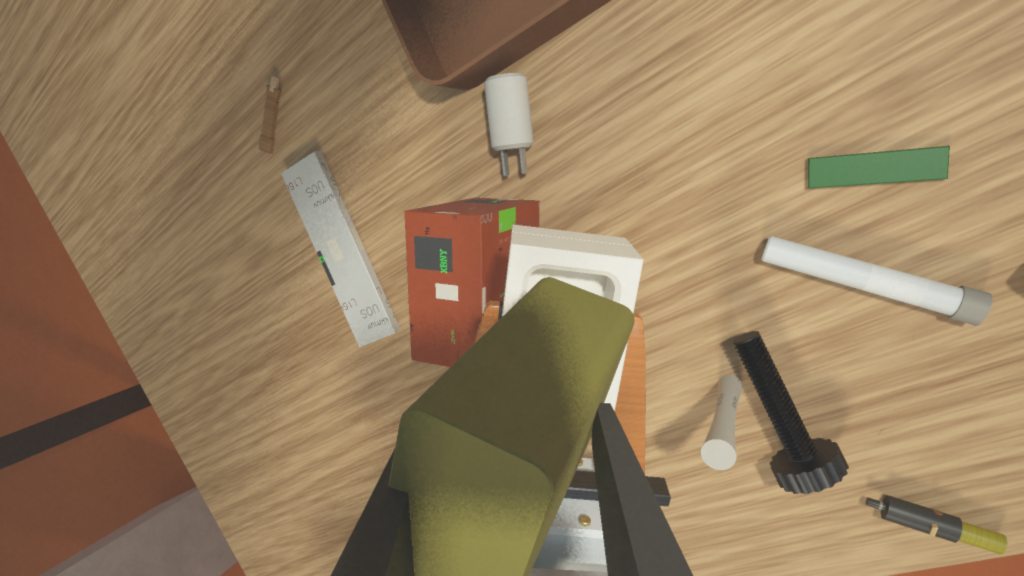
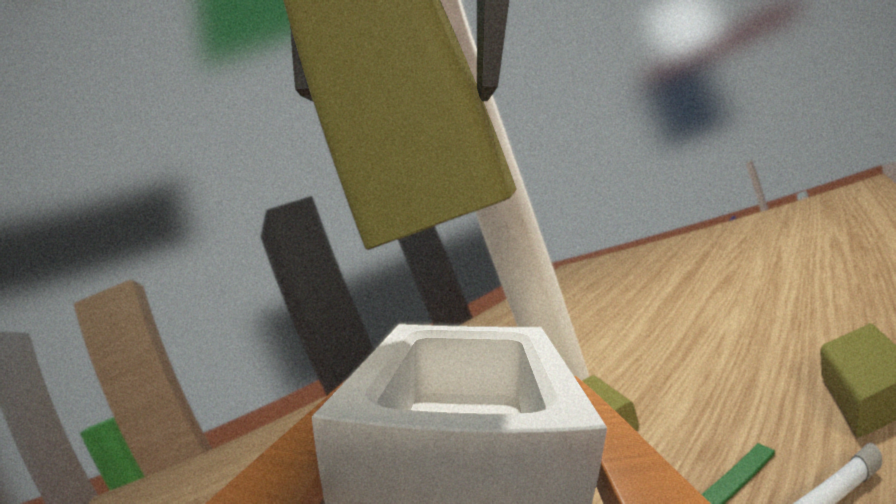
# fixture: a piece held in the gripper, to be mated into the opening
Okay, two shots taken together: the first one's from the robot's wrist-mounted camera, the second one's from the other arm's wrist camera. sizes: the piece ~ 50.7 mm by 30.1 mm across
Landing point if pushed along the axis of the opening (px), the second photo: (454,351)
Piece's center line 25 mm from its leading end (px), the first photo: (536,406)
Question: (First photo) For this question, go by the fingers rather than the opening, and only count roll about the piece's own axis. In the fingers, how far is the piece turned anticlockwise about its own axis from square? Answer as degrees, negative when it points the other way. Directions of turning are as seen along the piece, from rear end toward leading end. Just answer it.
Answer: -13.7
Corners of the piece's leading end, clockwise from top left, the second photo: (360,253), (427,222), (516,190), (509,199)
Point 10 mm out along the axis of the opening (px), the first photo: (565,352)
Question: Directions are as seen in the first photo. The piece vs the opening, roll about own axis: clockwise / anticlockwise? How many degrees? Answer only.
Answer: 8.4 degrees clockwise
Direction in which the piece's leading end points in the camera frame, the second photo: [0.35, 0.93, 0.11]
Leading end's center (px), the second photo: (456,214)
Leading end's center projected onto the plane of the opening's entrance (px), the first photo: (557,324)
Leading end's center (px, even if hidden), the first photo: (564,363)
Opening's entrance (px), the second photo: (465,359)
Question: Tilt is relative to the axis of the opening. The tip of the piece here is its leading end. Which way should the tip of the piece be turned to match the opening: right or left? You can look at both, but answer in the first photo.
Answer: Left
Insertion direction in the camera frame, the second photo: [-0.01, 1.00, 0.03]
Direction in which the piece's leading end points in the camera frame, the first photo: [0.37, -0.34, 0.86]
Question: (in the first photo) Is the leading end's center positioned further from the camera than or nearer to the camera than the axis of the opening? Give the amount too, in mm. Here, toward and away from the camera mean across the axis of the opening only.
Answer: 6.9 mm nearer
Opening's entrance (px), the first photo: (563,341)
